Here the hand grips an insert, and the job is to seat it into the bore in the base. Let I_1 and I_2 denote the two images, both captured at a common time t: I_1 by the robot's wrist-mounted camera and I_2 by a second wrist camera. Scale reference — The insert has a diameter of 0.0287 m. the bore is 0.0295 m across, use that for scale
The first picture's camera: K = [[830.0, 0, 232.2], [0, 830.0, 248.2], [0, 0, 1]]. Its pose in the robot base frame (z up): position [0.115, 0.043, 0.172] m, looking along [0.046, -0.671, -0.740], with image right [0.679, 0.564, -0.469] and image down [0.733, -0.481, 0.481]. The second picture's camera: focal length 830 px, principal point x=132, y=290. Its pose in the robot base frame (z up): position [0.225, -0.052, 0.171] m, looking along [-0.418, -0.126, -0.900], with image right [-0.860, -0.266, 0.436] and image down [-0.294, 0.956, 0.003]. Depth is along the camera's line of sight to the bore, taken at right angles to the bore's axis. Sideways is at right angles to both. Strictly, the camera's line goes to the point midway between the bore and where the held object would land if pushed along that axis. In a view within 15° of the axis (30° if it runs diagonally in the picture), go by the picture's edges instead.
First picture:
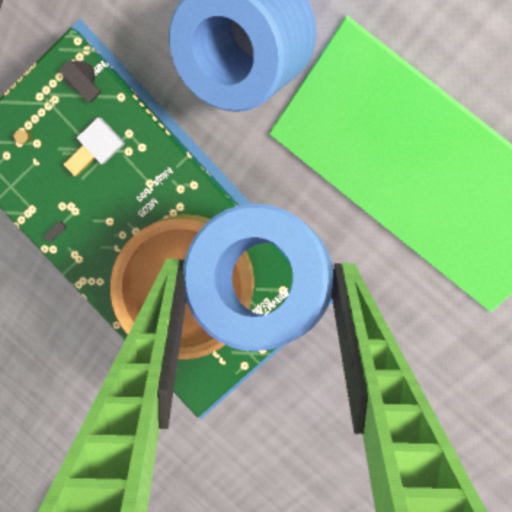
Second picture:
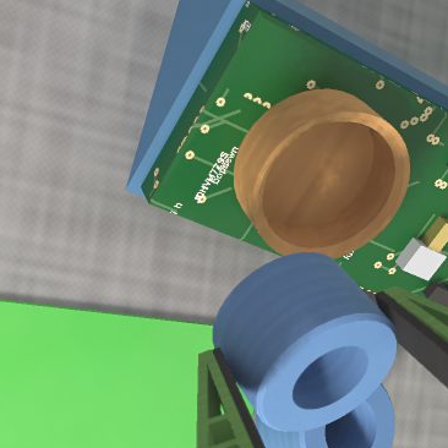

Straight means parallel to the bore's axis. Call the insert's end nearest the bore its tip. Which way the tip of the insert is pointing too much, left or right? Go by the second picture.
It points too much to the left.
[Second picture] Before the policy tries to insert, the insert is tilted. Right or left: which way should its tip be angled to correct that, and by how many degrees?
Right, 3.7 degrees
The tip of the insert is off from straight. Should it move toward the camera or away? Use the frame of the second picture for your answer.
away
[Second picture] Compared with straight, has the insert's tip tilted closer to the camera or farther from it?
Closer to the camera.
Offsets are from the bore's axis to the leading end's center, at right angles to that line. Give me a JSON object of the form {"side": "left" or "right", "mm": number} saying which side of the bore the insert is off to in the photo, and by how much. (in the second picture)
{"side": "left", "mm": 22}
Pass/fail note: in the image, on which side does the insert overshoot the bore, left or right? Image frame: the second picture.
Left
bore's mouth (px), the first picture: x=180, y=289
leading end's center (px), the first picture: x=267, y=278
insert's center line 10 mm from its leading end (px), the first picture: x=260, y=277
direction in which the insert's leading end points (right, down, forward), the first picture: [0.19, 0.05, 0.98]
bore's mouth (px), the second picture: x=331, y=190
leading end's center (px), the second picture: x=279, y=312
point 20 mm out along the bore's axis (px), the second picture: x=374, y=238
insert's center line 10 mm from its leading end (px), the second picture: x=306, y=346
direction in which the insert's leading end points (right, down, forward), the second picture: [-0.37, -0.62, 0.69]
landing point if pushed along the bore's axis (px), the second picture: x=243, y=253
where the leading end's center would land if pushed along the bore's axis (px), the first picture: x=269, y=264
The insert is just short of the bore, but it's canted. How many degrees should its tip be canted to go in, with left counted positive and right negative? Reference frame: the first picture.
+7.1°
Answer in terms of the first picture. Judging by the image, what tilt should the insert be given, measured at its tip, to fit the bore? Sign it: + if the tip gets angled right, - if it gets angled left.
-7.1°
